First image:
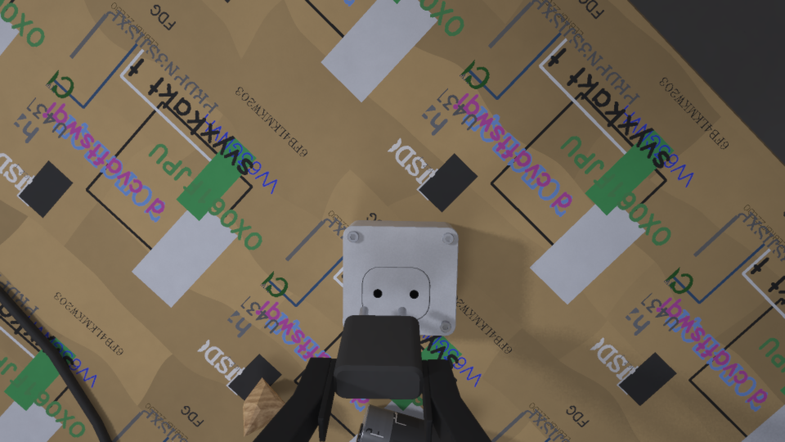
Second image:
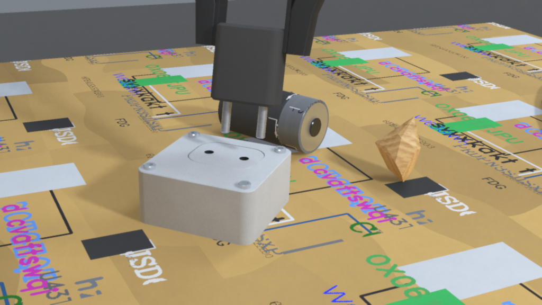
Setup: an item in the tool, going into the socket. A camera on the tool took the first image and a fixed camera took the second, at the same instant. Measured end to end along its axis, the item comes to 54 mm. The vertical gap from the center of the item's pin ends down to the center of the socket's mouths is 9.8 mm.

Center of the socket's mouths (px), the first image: (395,294)
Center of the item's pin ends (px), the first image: (383,309)
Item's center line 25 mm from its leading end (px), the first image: (381,339)
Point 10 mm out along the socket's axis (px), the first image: (395,299)
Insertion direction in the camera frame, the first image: [0.03, -0.11, 0.99]
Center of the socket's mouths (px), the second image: (226,155)
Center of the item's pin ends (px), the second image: (242,135)
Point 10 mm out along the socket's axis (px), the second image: (226,136)
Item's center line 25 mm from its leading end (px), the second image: (247,84)
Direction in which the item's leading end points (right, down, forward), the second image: [-0.10, 0.98, 0.16]
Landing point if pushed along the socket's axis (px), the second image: (241,153)
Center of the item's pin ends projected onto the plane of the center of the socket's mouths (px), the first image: (384,303)
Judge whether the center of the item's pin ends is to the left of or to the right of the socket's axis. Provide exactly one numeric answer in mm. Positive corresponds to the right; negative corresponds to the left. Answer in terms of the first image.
-5.4
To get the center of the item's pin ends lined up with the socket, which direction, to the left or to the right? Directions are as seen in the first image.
Right
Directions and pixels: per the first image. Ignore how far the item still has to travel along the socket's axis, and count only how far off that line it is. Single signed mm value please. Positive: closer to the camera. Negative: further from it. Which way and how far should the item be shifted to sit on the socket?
6.1
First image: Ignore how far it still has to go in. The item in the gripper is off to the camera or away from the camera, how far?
Away from the camera, 6.1 mm.
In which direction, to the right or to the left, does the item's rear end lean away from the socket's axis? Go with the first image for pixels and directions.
Right
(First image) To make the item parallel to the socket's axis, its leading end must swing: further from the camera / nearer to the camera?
Further
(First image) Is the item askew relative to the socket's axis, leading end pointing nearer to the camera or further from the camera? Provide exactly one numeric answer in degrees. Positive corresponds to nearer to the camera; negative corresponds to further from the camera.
13
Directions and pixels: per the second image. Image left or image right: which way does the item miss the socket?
Image right
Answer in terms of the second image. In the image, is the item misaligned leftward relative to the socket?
No
